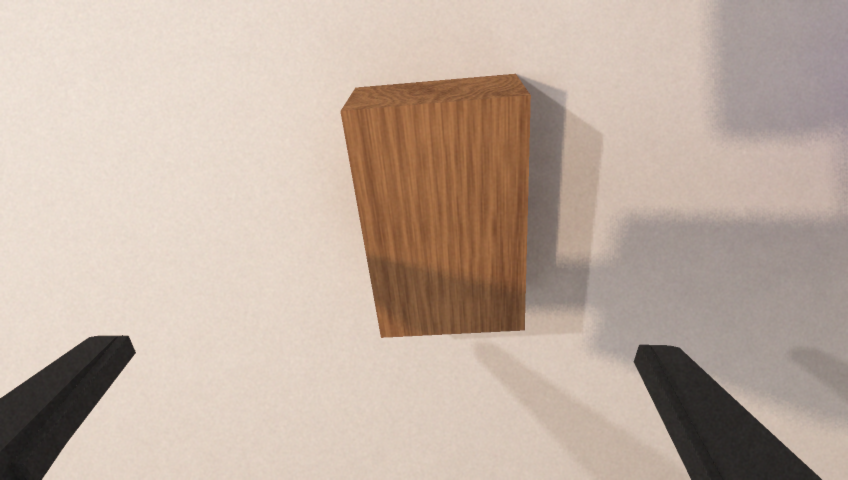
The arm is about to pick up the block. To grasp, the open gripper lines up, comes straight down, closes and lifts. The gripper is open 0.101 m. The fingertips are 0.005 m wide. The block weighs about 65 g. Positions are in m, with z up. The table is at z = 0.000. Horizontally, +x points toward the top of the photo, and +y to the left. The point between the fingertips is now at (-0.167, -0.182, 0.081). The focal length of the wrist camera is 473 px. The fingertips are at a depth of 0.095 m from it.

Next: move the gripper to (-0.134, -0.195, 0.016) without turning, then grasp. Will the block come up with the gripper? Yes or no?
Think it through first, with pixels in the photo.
Open fingertips: (266, 100) and (621, 103)
Their height above the table: 0.016 m
Way in: clear.
The fingers overlap it by 0.011 m from their tips.
Width at the pads: 0.049 m
Once gripped, the pads press on it head-on.
Weight: about 65 g
Center of mass: (443, 214), 0.038 m horizontally from the middle of where it's gripped
The pads can hold that.
Answer: Yes
